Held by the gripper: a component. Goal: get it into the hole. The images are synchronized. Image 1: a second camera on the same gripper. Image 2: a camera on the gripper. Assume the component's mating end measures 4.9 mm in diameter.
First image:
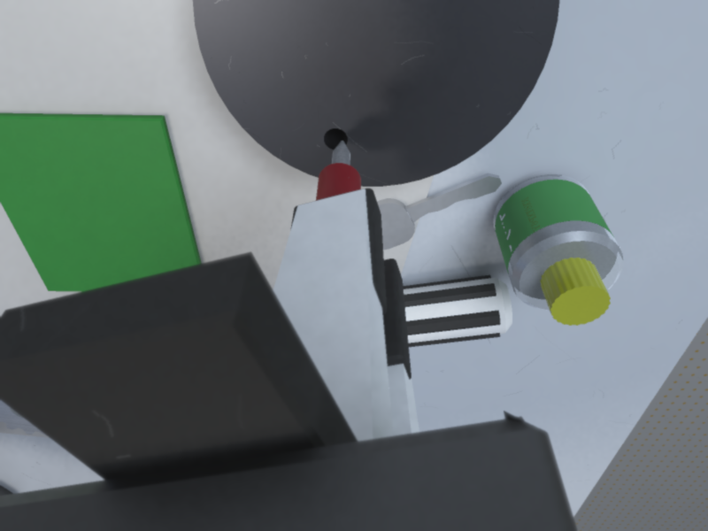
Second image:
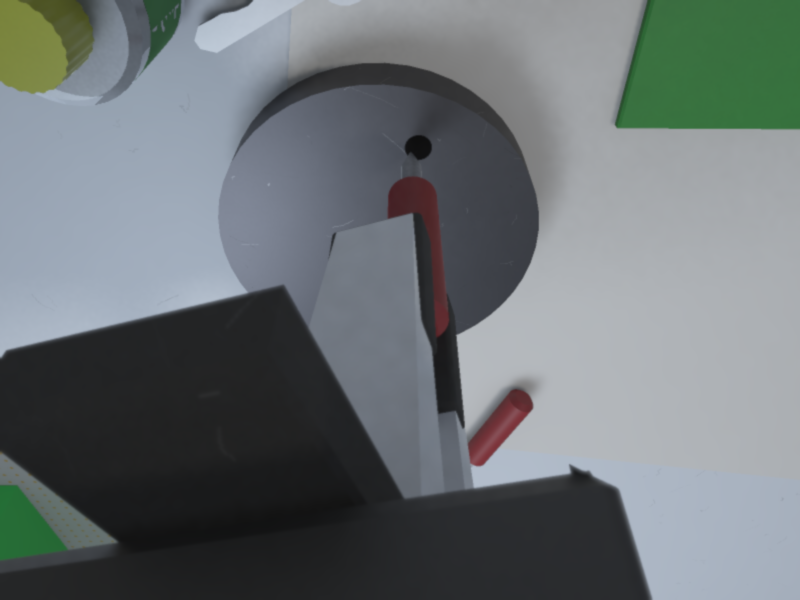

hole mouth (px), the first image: [335, 139]
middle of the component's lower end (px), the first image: [342, 141]
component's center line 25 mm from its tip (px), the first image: [339, 190]
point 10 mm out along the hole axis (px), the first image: [334, 156]
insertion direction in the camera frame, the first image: [0.02, -0.67, 0.75]
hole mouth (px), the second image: [418, 147]
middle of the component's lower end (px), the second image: [410, 153]
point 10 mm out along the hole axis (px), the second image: [419, 167]
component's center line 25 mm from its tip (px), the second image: [412, 208]
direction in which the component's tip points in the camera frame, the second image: [0.00, -0.66, 0.75]
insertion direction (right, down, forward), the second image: [-0.01, -0.66, 0.75]
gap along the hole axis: 2 mm
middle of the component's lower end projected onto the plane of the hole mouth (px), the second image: [410, 149]
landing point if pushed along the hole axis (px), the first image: [342, 137]
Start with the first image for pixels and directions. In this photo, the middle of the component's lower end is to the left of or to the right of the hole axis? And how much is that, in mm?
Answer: right, 2 mm
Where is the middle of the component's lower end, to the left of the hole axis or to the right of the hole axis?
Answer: right
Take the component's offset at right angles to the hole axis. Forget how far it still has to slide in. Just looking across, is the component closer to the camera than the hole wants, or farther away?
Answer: closer
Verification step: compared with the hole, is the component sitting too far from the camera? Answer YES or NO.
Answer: NO
